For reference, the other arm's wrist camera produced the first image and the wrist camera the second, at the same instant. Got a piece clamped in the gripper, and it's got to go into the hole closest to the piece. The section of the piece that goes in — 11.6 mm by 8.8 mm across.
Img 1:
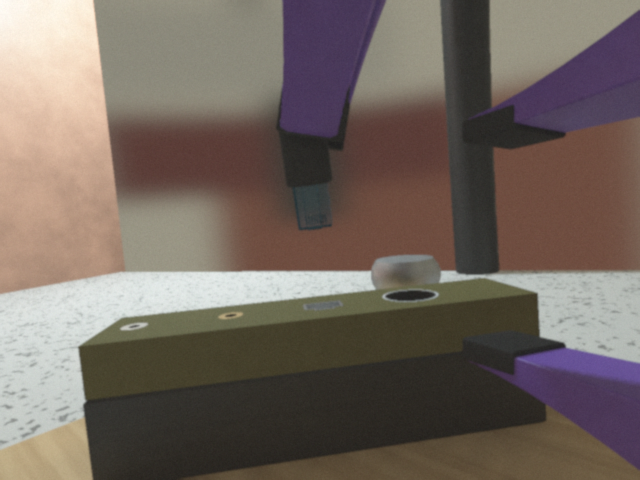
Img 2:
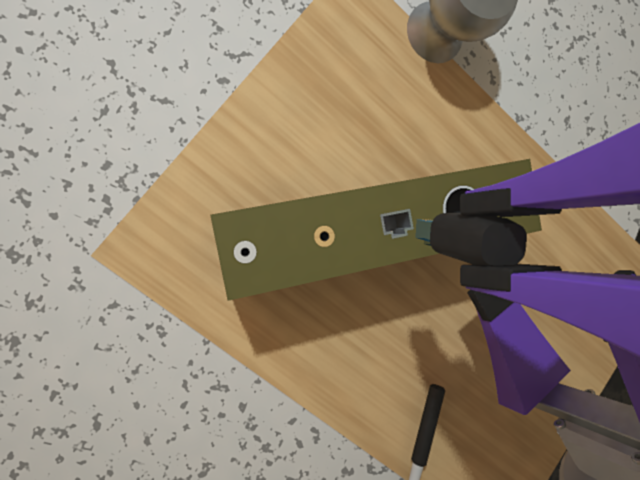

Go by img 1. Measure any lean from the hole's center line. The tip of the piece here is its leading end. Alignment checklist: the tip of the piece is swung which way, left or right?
right
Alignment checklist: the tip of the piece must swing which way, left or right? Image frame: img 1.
left
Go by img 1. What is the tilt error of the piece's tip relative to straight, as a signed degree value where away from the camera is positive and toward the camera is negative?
+6.9°
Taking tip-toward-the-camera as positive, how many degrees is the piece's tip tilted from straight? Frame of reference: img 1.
-6.9 degrees
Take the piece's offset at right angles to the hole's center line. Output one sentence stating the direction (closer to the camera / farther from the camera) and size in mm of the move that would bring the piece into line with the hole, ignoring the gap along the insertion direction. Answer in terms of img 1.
Move it 3.9 mm farther from the camera.
